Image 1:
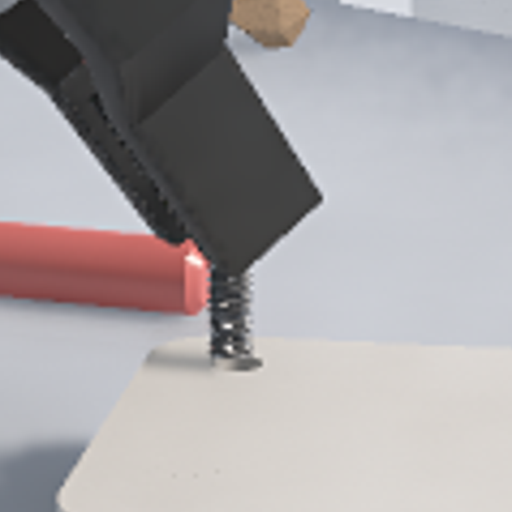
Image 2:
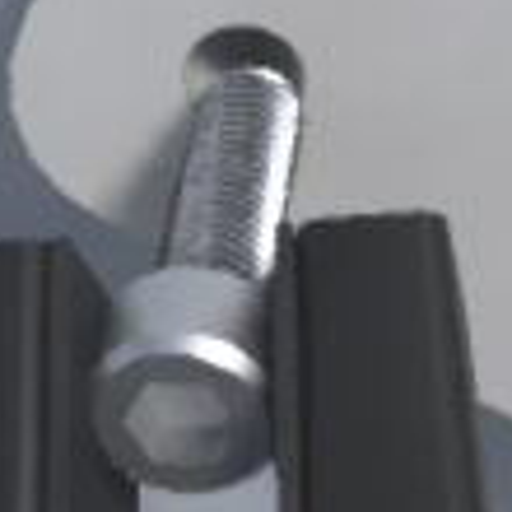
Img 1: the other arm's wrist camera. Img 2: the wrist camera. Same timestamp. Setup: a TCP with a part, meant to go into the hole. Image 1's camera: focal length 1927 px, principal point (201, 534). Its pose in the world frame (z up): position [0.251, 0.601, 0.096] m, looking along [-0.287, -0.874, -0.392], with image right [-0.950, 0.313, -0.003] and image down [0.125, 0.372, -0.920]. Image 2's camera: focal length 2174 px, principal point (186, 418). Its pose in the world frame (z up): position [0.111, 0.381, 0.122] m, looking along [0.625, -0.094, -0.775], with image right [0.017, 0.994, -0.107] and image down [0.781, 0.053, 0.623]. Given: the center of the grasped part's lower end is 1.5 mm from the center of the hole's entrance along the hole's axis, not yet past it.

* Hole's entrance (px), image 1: (236, 363)
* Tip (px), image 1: (230, 354)
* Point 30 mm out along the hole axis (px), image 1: (237, 137)
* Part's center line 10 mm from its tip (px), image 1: (229, 280)
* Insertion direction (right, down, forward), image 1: [0.00, 0.92, 0.39]
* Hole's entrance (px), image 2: (243, 80)
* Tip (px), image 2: (251, 111)
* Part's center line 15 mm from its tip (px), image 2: (216, 268)
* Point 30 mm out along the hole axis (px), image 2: (185, 420)
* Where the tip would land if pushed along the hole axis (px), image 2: (253, 97)
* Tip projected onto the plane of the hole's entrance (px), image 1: (230, 365)
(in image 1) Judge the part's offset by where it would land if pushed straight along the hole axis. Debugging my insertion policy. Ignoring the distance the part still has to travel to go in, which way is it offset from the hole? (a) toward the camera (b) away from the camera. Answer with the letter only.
a
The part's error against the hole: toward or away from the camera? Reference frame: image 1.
Toward
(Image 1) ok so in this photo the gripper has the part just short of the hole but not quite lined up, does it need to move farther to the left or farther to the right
farther to the right
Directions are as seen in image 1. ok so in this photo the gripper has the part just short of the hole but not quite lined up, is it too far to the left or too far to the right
too far to the left
